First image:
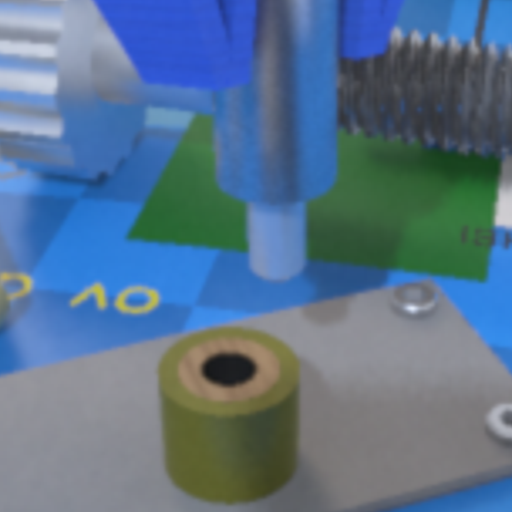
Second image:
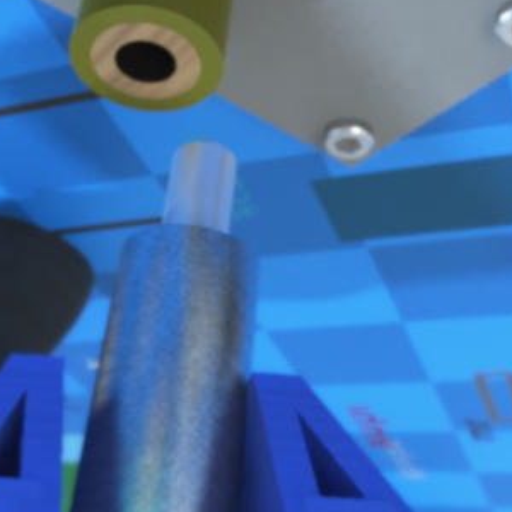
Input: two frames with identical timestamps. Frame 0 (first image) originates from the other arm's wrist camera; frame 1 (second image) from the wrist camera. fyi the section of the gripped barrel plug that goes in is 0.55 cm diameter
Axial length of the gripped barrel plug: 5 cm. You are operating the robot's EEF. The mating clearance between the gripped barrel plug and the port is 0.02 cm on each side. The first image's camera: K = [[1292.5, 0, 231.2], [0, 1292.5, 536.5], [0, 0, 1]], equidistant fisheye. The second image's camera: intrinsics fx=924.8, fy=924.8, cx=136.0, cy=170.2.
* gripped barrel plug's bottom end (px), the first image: [276, 270]
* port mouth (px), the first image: [228, 369]
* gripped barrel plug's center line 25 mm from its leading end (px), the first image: [274, 39]
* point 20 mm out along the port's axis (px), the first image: [224, 198]
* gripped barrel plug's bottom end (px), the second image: [205, 154]
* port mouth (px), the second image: [145, 62]
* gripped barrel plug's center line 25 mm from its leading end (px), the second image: [165, 430]
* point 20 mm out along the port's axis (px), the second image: [108, 247]
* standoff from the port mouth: 8.9 mm
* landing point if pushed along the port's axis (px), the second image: [216, 77]
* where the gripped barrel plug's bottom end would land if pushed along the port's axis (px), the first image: [276, 341]
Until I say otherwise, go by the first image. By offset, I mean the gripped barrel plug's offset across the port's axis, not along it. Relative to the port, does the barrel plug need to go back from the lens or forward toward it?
Forward toward the lens, 4.6 mm.
